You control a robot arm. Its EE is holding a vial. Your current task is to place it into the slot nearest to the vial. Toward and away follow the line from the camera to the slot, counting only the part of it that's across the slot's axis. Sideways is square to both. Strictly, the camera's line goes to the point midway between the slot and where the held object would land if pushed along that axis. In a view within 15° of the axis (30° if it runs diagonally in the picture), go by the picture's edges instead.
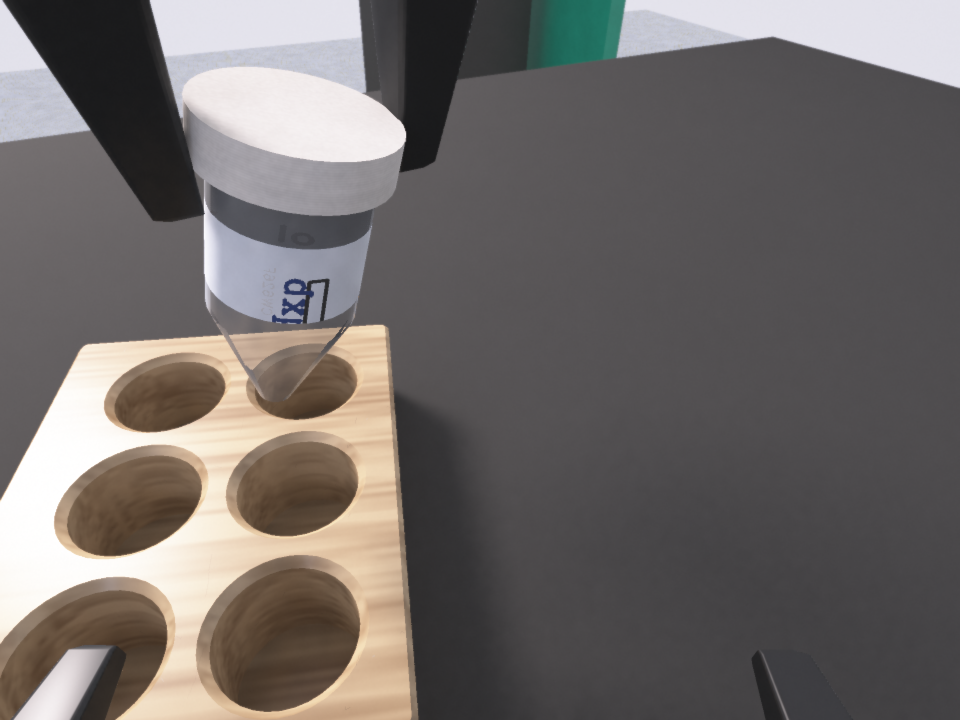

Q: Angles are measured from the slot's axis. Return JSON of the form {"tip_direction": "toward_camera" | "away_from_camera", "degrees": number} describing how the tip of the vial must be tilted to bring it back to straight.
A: {"tip_direction": "toward_camera", "degrees": 6.0}

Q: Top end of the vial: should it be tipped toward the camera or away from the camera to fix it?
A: away

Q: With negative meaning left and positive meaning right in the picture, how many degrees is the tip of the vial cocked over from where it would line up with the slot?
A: -12.5°
